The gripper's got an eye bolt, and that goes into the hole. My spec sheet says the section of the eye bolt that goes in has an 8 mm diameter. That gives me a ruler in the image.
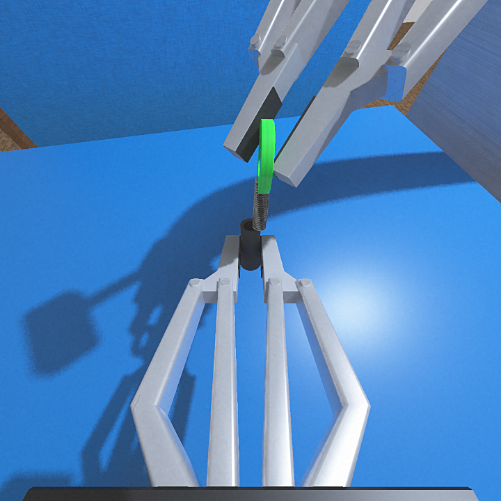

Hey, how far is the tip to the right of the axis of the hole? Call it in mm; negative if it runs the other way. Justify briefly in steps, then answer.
Tip at (259, 226), hole at (250, 224)
Gap along the axis ≈ 2.0 mm
Pushed straight in, it lands at (259, 229)
Its miss has a component of 8.6 px to the right
Scale that way ≈ 1.68 px/mm
Offset = 8.6 / 1.68 = 5.1 mm
Final answer: +5.1
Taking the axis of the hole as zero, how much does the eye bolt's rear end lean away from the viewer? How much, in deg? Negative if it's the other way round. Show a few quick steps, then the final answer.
Tip at (259, 226)
50 mm back along its center line: (267, 133)
If it were straight, that would be at (263, 133)
The difference has a component of 0.5 px toward the viewer
At about 0.94 px/mm, that's 0.5 / 0.94 = 0.5 mm
Its rear end leans asin(0.5 / 50) = 1° that way, so its tip points away from the viewer
Final answer: -1
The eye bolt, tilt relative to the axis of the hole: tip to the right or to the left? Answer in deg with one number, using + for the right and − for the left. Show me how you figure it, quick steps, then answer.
Tip at (259, 226)
50 mm back along its center line: (267, 133)
If it were straight, that would be at (263, 133)
The difference has a component of 3.9 px to the right
At about 2.51 px/mm, that's 3.9 / 2.51 = 1.6 mm
Its rear end leans asin(1.6 / 50) = 2° that way, so its tip points to the left
Final answer: -2
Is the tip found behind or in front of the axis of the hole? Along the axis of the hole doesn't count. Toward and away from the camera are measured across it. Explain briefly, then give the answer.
Tip at (259, 226), hole at (250, 224)
Gap along the axis ≈ 2.0 mm
Pushed straight in, it lands at (259, 229)
Its miss has a component of 4.3 px toward the viewer
Scale that way ≈ 1.13 px/mm
Offset = 4.3 / 1.13 = 3.8 mm
Final answer: in front
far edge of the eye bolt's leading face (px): (259, 222)
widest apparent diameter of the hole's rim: 14 px
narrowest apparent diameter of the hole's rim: 9 px
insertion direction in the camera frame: [0.00, 0.66, 0.75]
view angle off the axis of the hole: 48°
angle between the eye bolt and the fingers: 46°
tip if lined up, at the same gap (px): (250, 222)
